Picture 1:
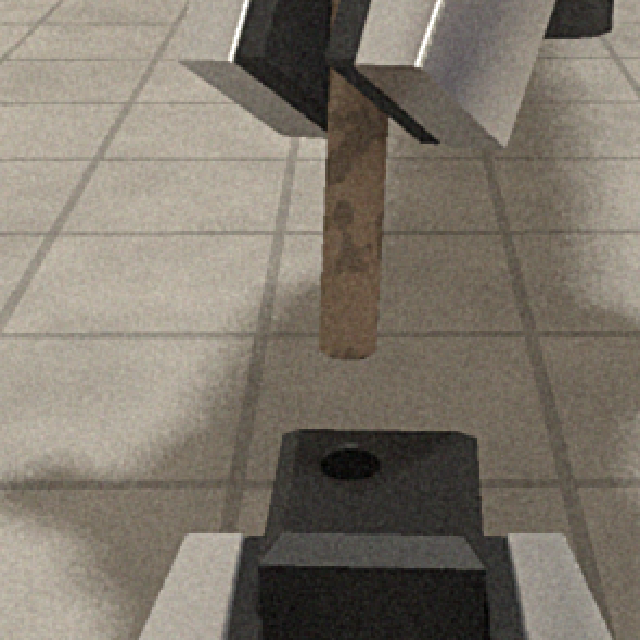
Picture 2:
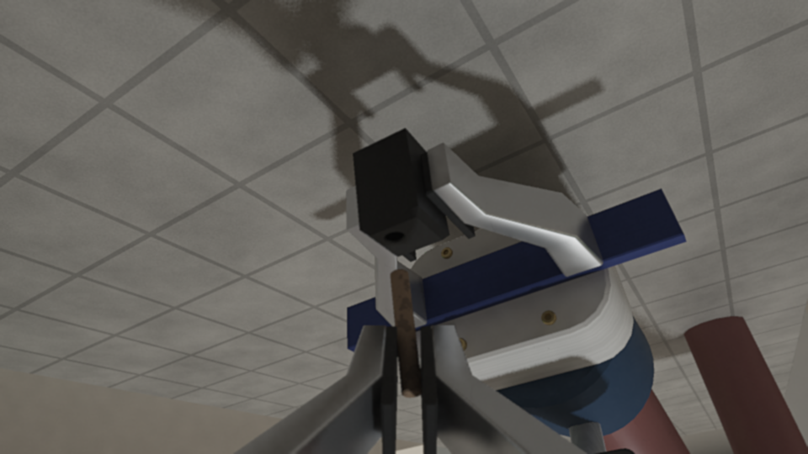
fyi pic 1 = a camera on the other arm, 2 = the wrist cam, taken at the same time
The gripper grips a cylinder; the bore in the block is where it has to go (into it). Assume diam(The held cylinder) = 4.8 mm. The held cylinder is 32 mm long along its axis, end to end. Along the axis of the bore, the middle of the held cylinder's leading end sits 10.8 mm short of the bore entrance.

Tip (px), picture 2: (399, 273)
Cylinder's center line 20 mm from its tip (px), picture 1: (358, 111)
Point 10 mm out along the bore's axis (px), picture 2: (398, 270)
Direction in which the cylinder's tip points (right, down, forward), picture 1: [-0.05, 0.95, 0.31]
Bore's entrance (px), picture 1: (350, 461)
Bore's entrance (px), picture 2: (394, 237)
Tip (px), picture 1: (347, 351)
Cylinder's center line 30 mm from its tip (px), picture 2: (411, 385)

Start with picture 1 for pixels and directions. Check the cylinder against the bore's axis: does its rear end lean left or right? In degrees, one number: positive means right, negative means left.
3

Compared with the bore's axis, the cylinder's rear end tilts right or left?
Right

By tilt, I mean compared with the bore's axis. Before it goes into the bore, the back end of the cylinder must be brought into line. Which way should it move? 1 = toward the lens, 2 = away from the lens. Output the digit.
1

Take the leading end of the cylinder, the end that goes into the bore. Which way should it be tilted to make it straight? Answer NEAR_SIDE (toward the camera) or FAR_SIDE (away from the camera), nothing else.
FAR_SIDE
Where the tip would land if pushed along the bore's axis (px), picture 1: (349, 461)
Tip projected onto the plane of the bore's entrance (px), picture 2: (394, 237)
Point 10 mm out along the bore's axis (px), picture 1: (348, 359)

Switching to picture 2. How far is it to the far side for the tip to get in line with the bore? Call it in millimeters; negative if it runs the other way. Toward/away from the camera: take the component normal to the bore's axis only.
0

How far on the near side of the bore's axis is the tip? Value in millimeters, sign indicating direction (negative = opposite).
0
